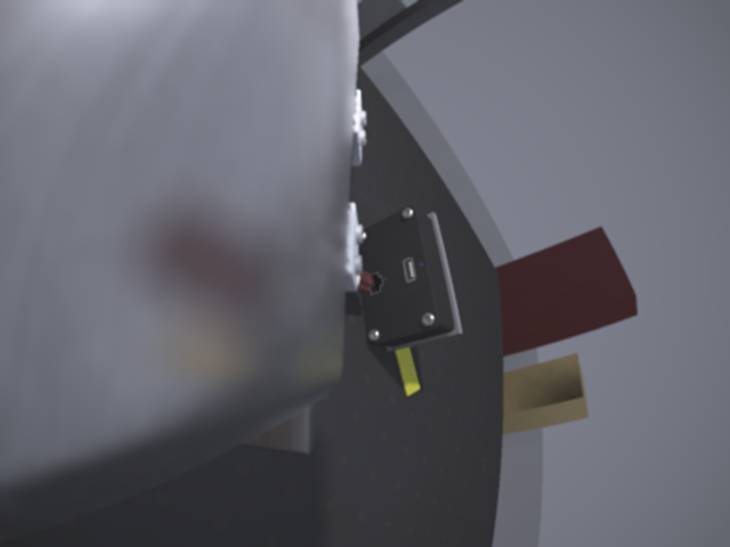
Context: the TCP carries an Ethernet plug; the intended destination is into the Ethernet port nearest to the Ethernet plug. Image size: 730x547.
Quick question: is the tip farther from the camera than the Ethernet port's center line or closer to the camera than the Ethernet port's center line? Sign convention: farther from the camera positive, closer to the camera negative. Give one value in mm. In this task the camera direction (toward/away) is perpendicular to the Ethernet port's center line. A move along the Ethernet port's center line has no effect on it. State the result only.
-4
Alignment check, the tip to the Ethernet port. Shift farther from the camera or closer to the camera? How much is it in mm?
4 mm farther
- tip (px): (365, 283)
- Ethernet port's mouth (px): (374, 283)
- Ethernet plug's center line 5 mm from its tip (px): (360, 282)
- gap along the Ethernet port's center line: 12 mm
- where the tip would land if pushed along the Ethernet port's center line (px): (378, 287)
